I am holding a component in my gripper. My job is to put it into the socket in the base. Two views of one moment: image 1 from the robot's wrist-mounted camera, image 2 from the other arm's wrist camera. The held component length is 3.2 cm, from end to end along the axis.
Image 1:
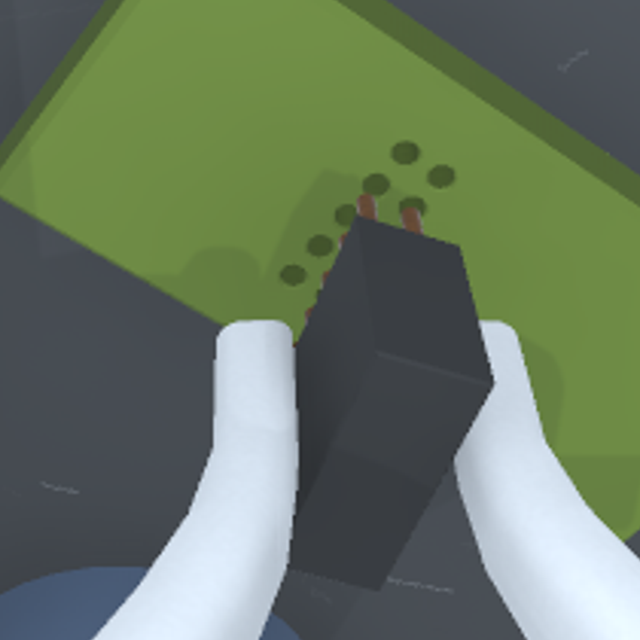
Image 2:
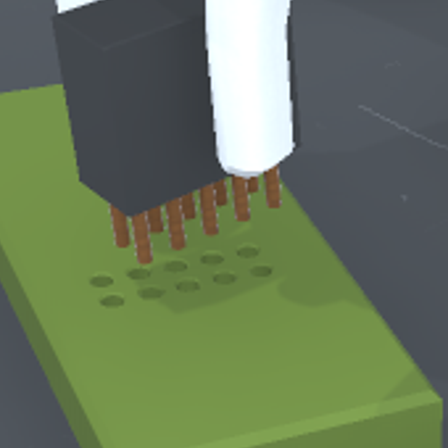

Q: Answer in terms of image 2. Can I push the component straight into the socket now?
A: No. Swing the component's back end 3° right, pivoting on its leading end. Roll it 16° clockwise, as seen from its back end. Move the component 3 mm left and 1 mm towards the camera. Then guide it straight in.

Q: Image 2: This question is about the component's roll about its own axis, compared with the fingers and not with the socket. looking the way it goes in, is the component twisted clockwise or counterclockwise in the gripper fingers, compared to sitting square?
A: clockwise

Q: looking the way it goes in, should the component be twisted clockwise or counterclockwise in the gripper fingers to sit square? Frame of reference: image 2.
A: counterclockwise
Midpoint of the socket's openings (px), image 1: [365, 228]
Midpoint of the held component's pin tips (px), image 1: [352, 284]
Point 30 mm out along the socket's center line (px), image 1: [381, 405]
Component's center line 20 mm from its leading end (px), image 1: [367, 398]
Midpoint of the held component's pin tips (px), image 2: [199, 223]
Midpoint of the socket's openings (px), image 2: [181, 274]
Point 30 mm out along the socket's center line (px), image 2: [166, 68]
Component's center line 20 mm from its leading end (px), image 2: [182, 86]
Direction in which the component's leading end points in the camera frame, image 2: [-0.02, 0.75, 0.67]
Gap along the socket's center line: 7 mm
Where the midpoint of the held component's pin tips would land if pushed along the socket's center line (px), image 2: [203, 270]
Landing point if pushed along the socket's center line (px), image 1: [349, 245]

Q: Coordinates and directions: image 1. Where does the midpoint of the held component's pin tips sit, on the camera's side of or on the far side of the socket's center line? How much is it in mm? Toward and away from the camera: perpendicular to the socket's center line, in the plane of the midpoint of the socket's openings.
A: 2 mm to the far side
